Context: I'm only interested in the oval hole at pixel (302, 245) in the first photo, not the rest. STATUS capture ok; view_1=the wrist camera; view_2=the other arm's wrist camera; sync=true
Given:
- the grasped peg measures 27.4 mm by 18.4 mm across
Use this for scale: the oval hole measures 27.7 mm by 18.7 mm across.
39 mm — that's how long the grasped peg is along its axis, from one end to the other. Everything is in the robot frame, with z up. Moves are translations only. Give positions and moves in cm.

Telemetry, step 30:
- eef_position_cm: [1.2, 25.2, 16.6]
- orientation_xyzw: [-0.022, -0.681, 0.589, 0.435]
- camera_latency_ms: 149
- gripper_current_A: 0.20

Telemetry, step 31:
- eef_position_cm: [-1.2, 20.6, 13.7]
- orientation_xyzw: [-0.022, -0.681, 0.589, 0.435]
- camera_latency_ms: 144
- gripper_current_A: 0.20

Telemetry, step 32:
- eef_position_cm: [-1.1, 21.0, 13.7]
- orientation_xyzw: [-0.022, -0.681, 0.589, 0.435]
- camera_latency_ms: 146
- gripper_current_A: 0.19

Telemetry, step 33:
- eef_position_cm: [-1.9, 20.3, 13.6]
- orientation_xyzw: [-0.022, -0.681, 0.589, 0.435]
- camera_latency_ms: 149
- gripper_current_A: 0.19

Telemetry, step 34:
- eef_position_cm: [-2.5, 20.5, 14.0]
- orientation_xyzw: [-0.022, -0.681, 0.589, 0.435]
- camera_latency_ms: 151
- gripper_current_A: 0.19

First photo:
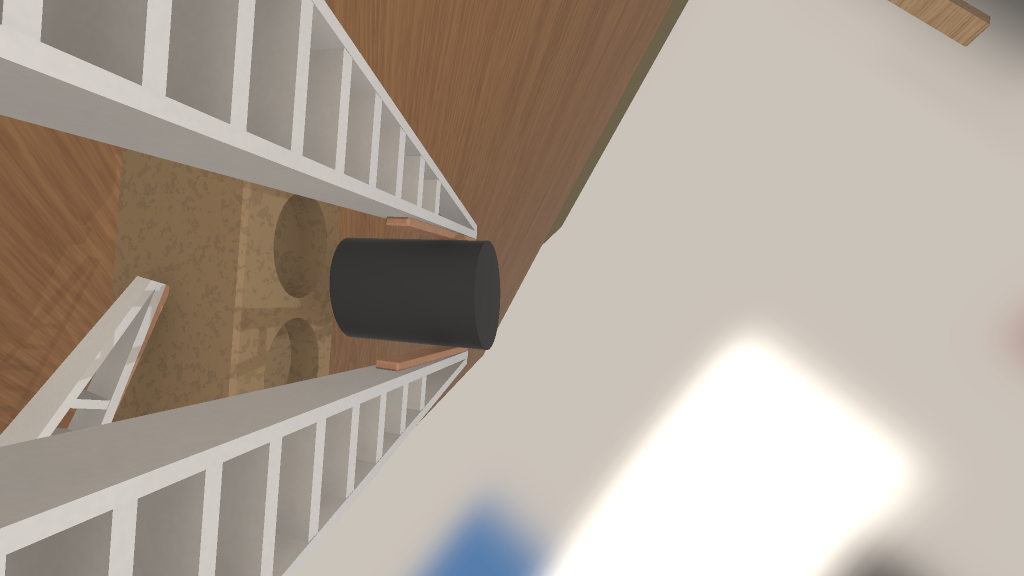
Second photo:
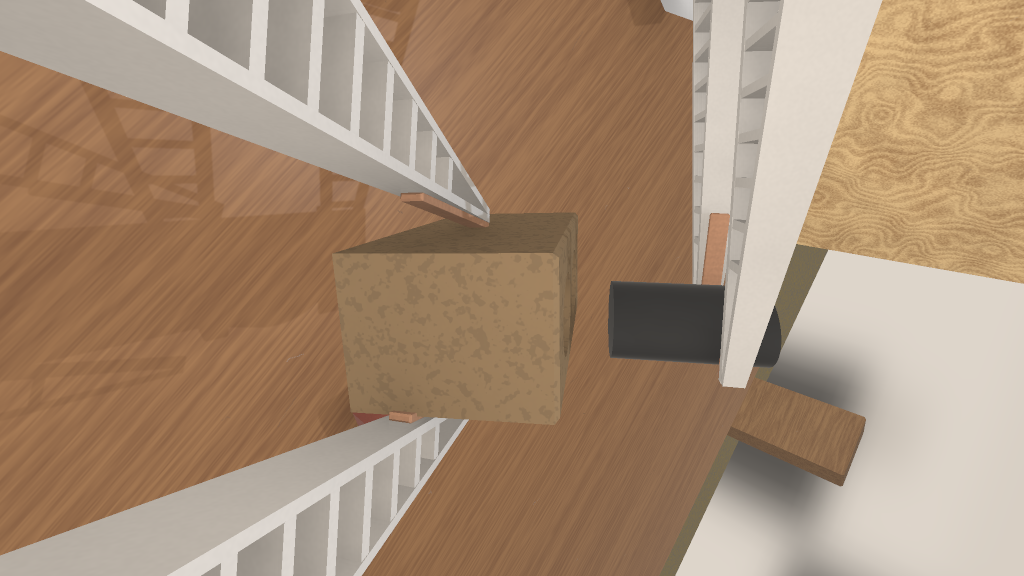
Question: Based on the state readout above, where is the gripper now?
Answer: [-2.5, 20.5, 14.0]
